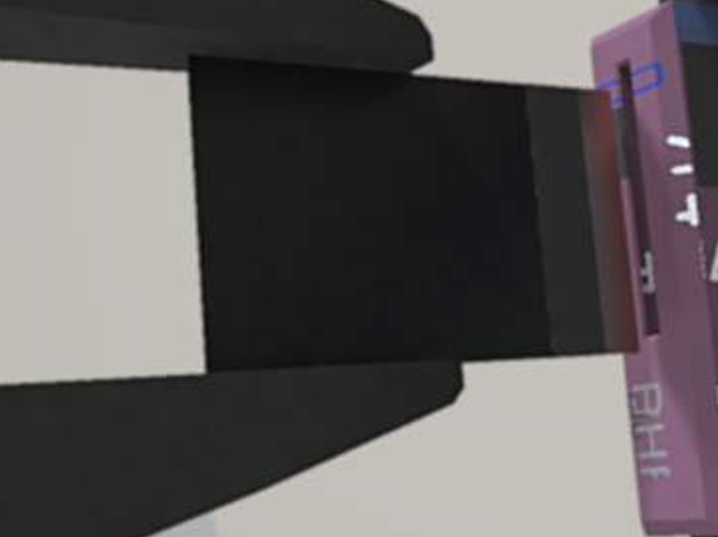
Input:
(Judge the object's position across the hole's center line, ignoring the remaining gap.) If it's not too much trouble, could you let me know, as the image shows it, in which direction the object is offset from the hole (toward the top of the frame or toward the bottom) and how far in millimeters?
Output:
Toward the bottom of the frame, 2.2 mm
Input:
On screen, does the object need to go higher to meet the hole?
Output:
Yes
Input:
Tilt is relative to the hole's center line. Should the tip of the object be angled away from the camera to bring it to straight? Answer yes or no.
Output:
no
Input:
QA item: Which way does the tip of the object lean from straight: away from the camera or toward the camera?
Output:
The tip leans 2.8° away from the camera.
